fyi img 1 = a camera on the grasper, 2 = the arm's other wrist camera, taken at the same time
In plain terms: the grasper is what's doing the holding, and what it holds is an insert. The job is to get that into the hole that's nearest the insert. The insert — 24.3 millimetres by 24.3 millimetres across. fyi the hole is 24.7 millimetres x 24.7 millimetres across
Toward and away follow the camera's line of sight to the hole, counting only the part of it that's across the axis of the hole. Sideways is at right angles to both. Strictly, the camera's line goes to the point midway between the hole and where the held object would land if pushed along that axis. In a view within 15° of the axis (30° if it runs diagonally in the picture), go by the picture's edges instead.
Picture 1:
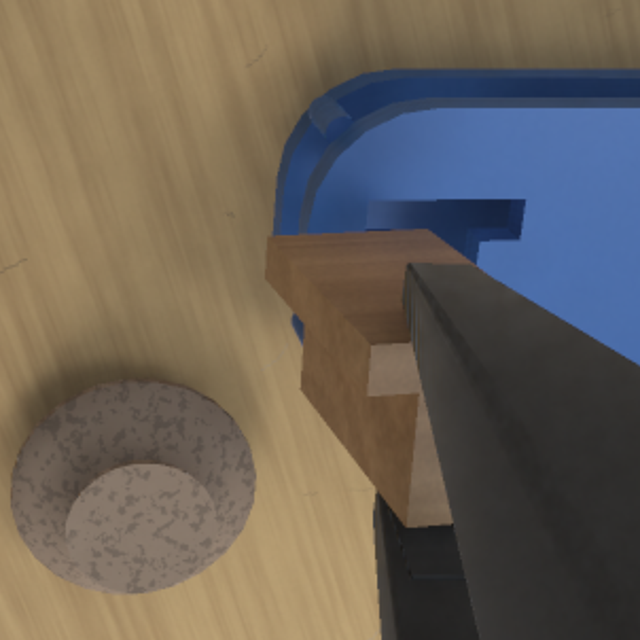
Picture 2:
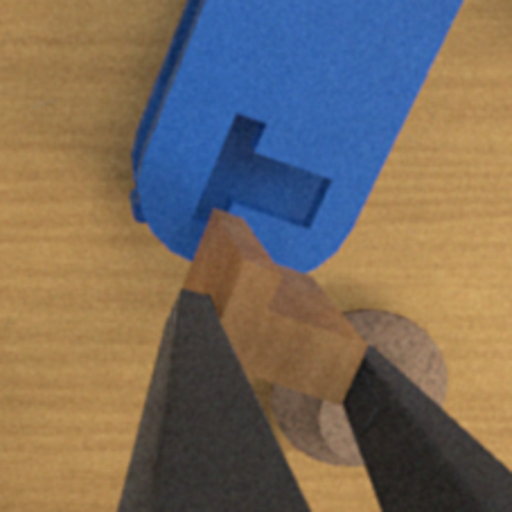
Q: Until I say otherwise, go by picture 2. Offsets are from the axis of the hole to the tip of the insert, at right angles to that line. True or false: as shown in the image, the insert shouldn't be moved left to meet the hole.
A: True

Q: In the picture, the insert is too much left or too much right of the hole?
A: Too much left

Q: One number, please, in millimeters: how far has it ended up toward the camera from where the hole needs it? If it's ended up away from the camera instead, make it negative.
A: -12.3 mm

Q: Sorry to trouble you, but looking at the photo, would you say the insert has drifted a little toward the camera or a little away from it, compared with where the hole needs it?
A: away

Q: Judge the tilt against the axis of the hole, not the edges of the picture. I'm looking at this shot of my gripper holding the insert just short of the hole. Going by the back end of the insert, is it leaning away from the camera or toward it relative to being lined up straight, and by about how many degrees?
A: Toward the camera, 6.3°

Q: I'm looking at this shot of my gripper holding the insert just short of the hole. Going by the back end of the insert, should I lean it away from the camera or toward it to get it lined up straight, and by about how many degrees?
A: Away from the camera, 6.3°
